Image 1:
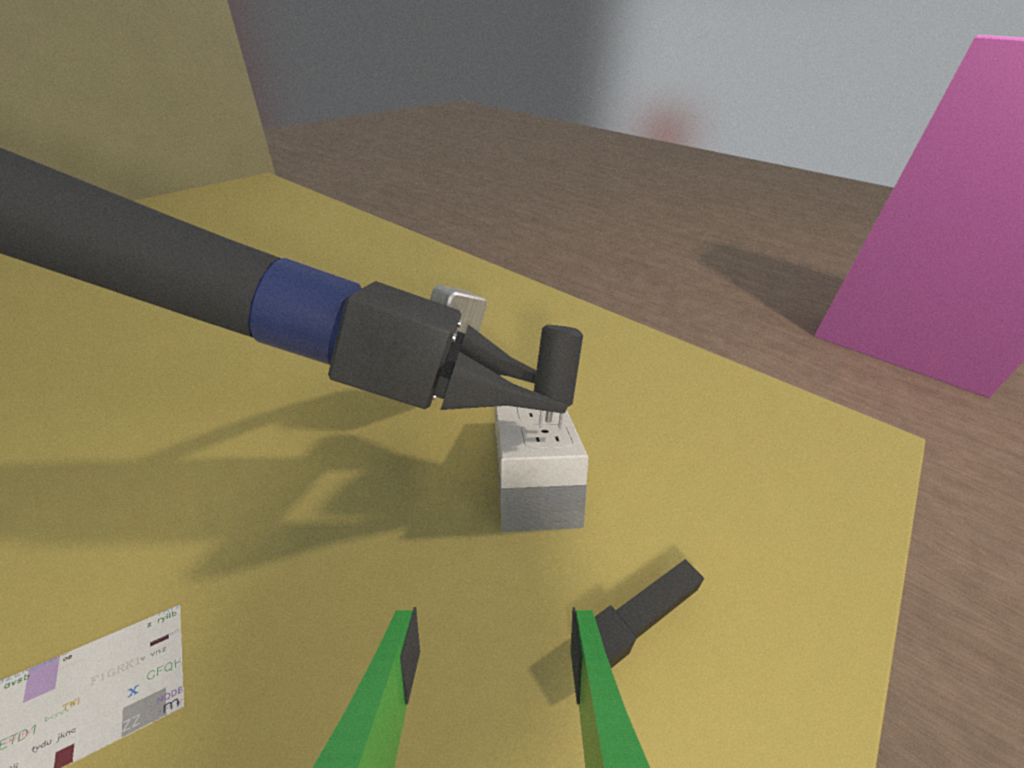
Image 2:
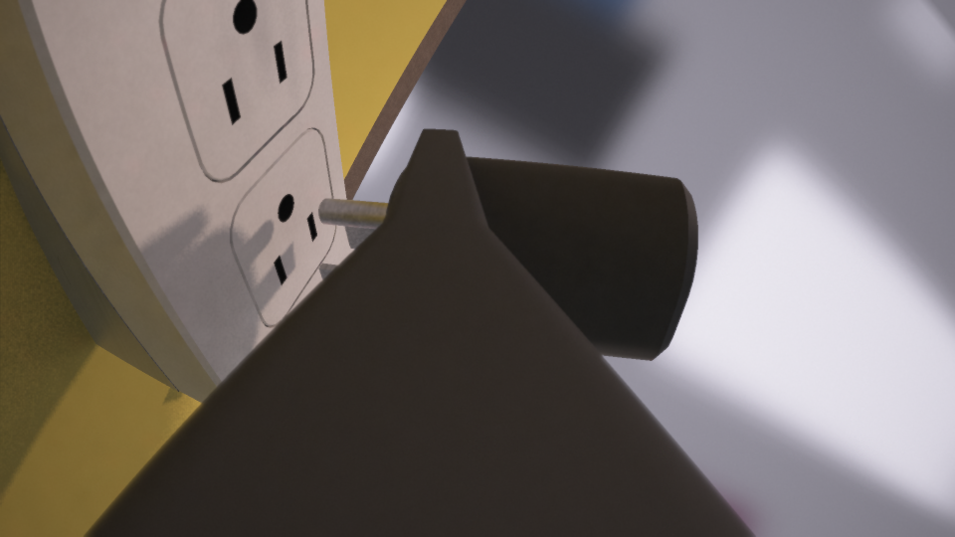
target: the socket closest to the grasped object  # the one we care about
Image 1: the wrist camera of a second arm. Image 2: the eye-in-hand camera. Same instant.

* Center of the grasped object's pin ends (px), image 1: (548, 424)
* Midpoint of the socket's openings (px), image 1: (546, 435)
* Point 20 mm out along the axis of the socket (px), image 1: (547, 407)
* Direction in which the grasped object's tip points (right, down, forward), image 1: [-0.12, 0.97, 0.23]
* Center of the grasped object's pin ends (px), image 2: (329, 235)
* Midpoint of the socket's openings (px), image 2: (292, 230)
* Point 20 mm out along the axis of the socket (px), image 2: (383, 258)
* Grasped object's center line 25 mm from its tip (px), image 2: (457, 248)
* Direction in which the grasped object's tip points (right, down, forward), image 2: [-0.98, -0.11, 0.16]
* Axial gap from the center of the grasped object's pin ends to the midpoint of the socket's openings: 7.8 mm
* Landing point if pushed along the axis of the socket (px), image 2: (295, 225)
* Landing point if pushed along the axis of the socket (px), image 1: (548, 435)
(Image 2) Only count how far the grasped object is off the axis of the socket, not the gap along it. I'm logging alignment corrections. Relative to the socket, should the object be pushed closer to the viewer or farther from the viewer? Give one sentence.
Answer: It should be pushed closer to the viewer.
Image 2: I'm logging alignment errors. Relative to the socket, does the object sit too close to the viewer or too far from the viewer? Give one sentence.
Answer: It sits too far from the viewer.
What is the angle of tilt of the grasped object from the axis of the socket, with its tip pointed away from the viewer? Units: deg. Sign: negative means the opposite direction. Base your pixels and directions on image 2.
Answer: +1
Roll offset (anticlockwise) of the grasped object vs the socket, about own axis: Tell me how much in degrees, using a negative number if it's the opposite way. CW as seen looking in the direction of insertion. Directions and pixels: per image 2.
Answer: -4
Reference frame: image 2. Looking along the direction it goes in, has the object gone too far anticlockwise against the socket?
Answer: No
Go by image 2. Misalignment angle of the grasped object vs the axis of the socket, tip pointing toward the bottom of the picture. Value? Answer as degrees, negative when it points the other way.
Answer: +10
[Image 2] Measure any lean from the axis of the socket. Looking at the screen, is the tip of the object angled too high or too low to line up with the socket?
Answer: Too low
